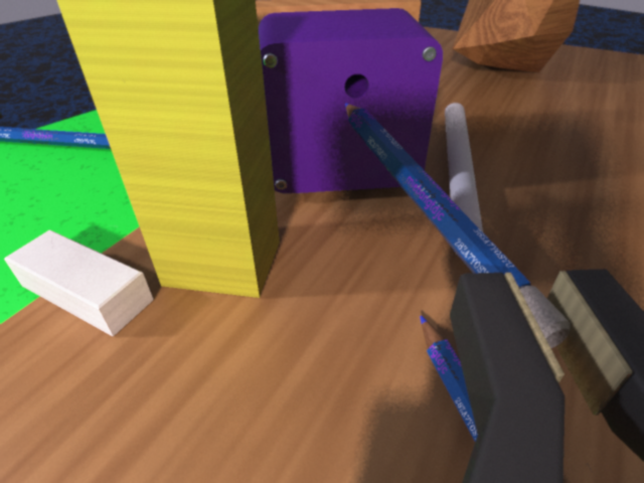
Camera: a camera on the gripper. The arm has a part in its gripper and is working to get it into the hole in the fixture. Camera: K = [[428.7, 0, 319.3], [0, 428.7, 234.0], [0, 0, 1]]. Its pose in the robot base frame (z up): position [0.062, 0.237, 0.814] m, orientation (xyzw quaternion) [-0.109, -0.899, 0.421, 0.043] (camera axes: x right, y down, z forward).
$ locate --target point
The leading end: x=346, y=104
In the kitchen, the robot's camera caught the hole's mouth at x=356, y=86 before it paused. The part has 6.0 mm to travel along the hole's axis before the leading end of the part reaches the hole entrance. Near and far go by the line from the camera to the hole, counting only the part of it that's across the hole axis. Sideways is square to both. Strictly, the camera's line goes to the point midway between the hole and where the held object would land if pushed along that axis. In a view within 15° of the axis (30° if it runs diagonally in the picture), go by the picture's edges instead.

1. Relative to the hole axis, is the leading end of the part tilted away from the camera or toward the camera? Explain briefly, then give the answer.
Leading end at x=346, y=104
50 mm back along its center line: x=409, y=175
If it were straight, that would be at x=370, y=178
The difference has a component of 13.5 px away from the camera
At about 2.97 px/mm, that's 13.5 / 2.97 = 4.5 mm
Its rear end leans asin(4.5 / 50) = 5° that way, so its leading end points toward the camera
So: toward
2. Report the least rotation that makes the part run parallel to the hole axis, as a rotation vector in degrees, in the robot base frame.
[1, 0, -13]
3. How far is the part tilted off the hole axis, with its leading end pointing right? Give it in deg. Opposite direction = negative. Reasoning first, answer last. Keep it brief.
Leading end at x=346, y=104
50 mm back along its center line: x=409, y=175
If it were straight, that would be at x=370, y=178
The difference has a component of 37.6 px right
At about 3.69 px/mm, that's 37.6 / 3.69 = 10.2 mm
Its rear end leans asin(10.2 / 50) = 12° that way, so its leading end points left
So: -12
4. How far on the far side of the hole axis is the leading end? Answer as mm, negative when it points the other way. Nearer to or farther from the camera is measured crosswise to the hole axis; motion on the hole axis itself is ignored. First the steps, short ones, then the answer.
Leading end at x=346, y=104, hole at x=356, y=86
Gap along the axis ≈ 6.0 mm
Pushed straight in, it lands at x=344, y=97
Its miss has a component of 5.5 px away from the camera
Scale that way ≈ 2.57 px/mm
Offset = 5.5 / 2.57 = 2.1 mm
So: 2.1
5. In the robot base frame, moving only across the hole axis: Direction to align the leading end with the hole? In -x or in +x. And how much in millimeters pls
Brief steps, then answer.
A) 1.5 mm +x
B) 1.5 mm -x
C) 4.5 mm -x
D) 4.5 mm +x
Move right ≈ 5.7 mm, along [-0.92, 0.14, 0.36]
Move away from the camera ≈ -2.1 mm, along [-0.36, 0.05, -0.93]
x: 5.7 × -0.92 + -2.1 × -0.36 = -4.5 mm
So: C
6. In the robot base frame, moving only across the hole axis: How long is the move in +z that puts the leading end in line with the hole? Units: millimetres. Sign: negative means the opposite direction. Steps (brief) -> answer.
Move right ≈ 5.7 mm, along [-0.92, 0.14, 0.36]
Move away from the camera ≈ -2.1 mm, along [-0.36, 0.05, -0.93]
z: 5.7 × 0.36 + -2.1 × -0.93 = 4.0 mm
So: 4.0
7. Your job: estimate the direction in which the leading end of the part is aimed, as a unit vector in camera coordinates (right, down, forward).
[-0.31, -0.62, 0.73]
